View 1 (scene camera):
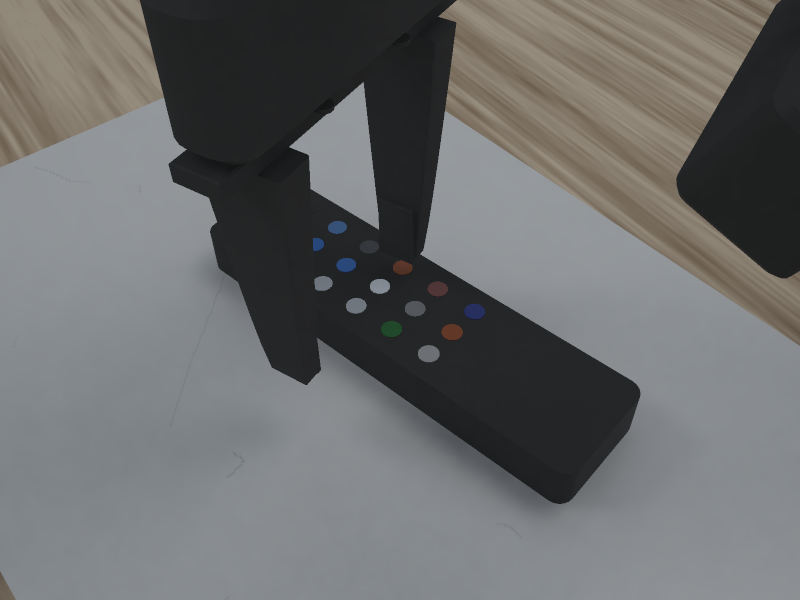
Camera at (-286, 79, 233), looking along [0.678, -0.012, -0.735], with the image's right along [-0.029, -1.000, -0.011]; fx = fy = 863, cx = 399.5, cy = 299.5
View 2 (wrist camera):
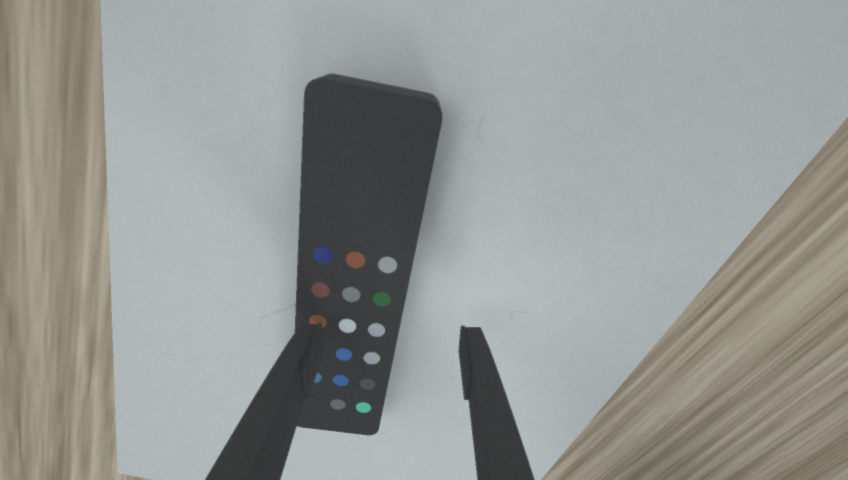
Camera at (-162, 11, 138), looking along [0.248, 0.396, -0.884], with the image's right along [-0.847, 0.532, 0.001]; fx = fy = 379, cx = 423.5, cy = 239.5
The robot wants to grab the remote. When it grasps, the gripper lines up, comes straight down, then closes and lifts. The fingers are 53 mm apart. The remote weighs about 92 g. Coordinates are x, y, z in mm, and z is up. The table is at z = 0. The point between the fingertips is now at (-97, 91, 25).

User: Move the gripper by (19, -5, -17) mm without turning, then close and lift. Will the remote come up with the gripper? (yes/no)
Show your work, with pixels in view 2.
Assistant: Open fingertips: (290, 317) and (412, 320)
Their height above the table: 8 mm
Way in: clear.
The fingers overlap it by 10 mm from their tips.
Width at the pads: 44 mm
Once gripped, the pads press on it about 10° from head-on.
Weight: about 92 g
Center of mass: (353, 289), 15 mm horizontally from the middle of where it's gripped
The pads can hold that.
Answer: yes
